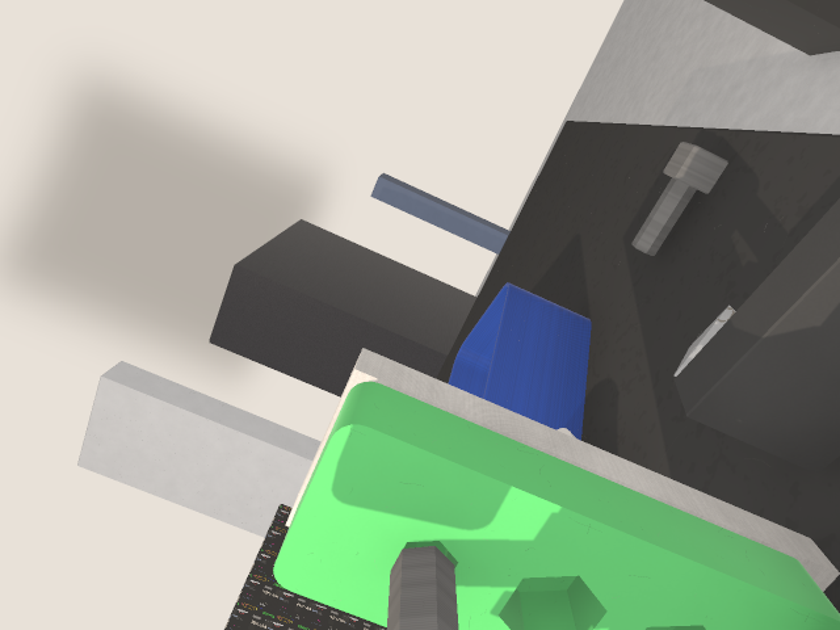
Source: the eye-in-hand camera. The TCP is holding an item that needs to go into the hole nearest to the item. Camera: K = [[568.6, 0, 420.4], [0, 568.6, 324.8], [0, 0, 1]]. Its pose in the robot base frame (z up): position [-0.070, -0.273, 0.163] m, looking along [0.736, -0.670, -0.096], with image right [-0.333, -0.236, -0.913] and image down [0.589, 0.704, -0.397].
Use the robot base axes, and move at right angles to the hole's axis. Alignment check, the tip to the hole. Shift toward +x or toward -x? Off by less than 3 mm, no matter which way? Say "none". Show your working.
Move to the right ≈ 1.0 mm, along [-0.32, -0.17, -0.93]
Move away from the viewer ≈ 0.3 mm, along [0.83, 0.43, -0.36]
x: 1.0 × -0.32 + 0.3 × 0.83 = -0.1 mm
=> none

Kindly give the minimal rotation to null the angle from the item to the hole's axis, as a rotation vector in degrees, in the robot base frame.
[4, 2, 3]

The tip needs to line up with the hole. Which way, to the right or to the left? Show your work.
Tip at (422, 565), hole at (426, 564)
Gap along the axis ≈ 0.9 mm
Pushed straight in, it lands at (422, 562)
Its miss has a component of 3.7 px to the left
Scale that way ≈ 3.77 px/mm
Offset = 3.7 / 3.77 = 1.0 mm
=> right

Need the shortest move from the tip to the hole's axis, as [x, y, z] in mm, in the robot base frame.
[0.0, 0.0, -1.0]

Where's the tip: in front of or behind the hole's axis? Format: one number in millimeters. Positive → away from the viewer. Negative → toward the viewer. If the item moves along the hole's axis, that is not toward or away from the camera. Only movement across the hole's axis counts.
-0.3

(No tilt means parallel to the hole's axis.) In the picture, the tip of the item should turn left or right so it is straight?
right

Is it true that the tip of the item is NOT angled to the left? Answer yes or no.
no

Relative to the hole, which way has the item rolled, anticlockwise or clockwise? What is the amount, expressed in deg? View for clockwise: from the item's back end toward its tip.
1° anticlockwise

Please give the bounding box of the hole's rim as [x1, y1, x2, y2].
[395, 540, 456, 586]

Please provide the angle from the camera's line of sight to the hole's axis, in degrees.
43

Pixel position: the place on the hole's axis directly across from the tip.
(425, 566)

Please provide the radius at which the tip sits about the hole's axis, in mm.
1.0
